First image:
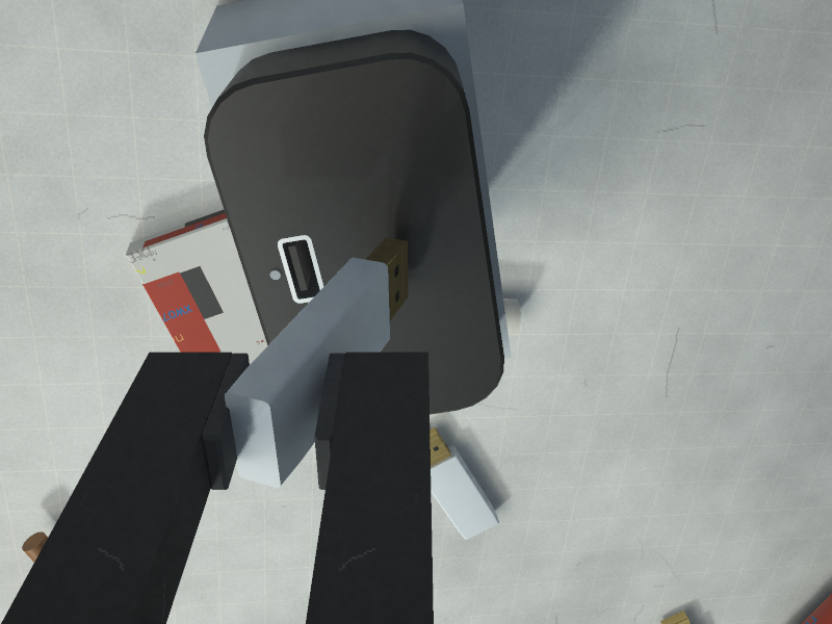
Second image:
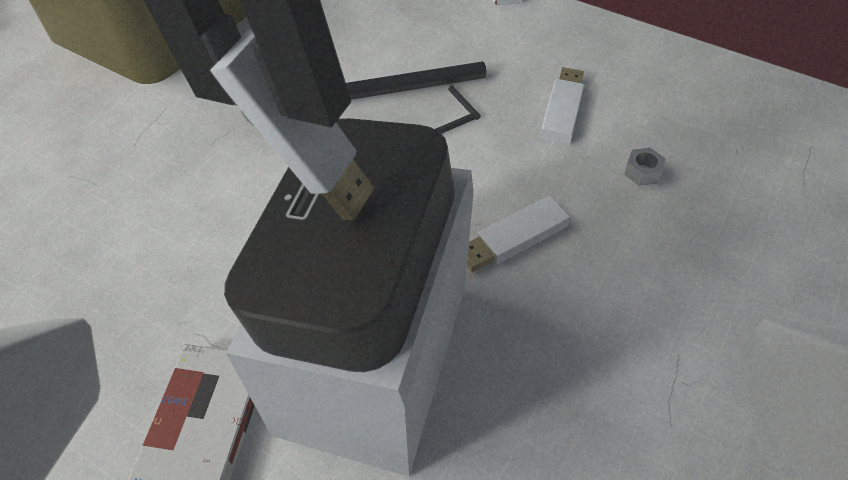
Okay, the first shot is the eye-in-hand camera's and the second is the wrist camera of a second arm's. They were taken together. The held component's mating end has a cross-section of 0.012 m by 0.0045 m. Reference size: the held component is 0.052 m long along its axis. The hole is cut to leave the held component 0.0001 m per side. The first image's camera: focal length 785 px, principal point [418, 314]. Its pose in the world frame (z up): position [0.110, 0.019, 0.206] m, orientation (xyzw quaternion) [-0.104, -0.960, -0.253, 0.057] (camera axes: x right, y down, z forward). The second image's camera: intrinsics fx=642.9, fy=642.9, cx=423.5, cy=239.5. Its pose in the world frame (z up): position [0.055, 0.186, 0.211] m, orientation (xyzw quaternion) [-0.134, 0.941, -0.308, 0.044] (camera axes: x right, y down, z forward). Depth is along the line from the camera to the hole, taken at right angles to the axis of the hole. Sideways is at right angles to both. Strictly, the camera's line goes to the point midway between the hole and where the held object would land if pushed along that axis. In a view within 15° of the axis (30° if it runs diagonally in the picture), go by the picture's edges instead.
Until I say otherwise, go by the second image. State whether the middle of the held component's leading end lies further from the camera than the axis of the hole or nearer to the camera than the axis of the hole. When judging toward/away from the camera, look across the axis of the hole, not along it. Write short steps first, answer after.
The second image: leading end at [359, 204], hole at [304, 200]
The first image: leading end at [397, 267], hole at [302, 269]
Let g be the gap along the axis, d the offset away from the second image's camera, and s the offset to the right in the second image
s ≈ 13.9 mm
In the second image it looks -6.6 mm out along the axis: 0.72 g + 0.7 d - 0.04 s = -6.6
In the first image it looks 16.9 mm across the axis (right is positive): -0.89 d + 0.46 s = 16.9
Solving: g = 3.1 mm, d = -11.8 mm
So: Nearer
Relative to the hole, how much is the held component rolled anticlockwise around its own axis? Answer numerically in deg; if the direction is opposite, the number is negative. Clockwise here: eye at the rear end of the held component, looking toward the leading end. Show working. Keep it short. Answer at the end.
Across its leading end, its midline runs from [348, 220] to [369, 188]
Matched to the hole, that would run from [351, 220] to [366, 188]
So it's rolled about 10° clockwise
So: -10
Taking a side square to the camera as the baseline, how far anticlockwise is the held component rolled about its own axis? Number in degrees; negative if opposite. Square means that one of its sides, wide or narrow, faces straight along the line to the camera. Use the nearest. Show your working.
Across its leading end, its midline runs from [348, 220] to [369, 188]
Square to the camera, that would run from [341, 217] to [376, 190]
So it's rolled about 34° anticlockwise
So: 34
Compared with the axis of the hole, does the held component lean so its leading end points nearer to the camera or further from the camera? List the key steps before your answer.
If it were straight, the held component would be seen about 44° from end-on
It's seen about 59° from end-on
Its rear end leans 59 - 44 = 15° further from the camera, so its leading end points nearer to the camera
So: Nearer
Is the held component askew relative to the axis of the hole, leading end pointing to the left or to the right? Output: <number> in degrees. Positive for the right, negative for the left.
16
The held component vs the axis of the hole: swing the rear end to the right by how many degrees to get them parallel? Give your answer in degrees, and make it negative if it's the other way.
16
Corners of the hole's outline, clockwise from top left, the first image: [281, 243], [306, 239], [321, 295], [297, 299]
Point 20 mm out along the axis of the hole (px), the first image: [289, 323]
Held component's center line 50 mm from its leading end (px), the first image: [259, 433]
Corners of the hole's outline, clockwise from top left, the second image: [305, 183], [319, 185], [303, 217], [288, 215]
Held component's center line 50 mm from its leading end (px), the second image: [242, 54]
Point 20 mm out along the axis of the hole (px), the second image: [282, 149]
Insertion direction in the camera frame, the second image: [0.14, 0.62, 0.77]
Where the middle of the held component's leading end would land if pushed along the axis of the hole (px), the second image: [361, 211]
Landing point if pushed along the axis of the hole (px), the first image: [397, 260]
